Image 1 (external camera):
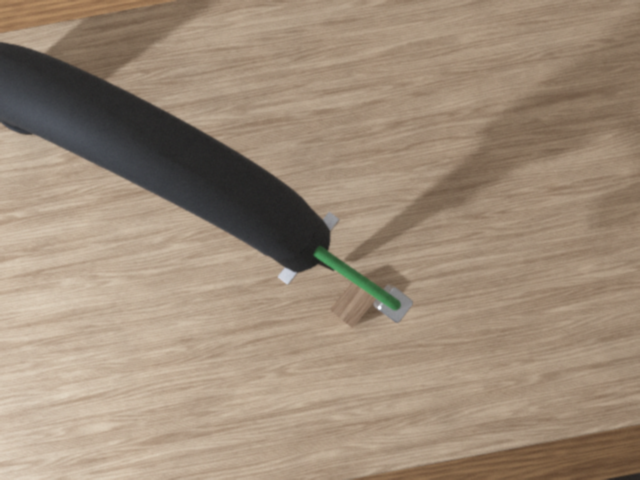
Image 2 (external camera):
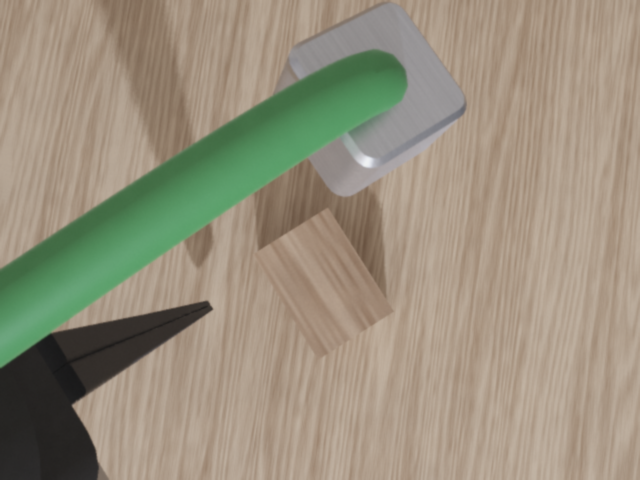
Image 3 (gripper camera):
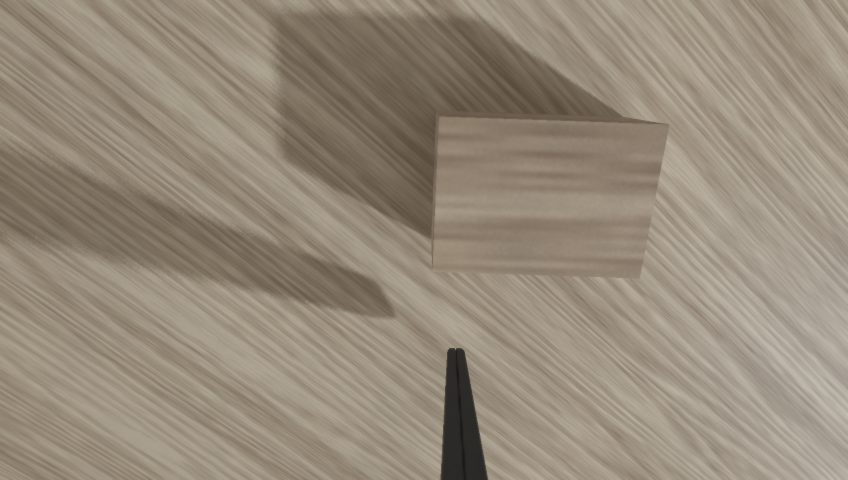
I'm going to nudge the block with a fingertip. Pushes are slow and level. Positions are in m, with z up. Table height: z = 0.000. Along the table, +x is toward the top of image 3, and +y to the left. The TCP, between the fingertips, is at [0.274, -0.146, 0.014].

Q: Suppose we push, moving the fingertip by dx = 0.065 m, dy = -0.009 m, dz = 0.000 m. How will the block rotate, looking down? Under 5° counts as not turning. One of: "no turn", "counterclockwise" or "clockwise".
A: clockwise

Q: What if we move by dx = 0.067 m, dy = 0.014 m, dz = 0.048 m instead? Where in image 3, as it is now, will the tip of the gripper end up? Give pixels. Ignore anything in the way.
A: [393, 165]

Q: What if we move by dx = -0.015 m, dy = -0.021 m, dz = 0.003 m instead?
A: [521, 406]

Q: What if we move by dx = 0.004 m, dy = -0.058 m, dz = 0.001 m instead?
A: [646, 348]
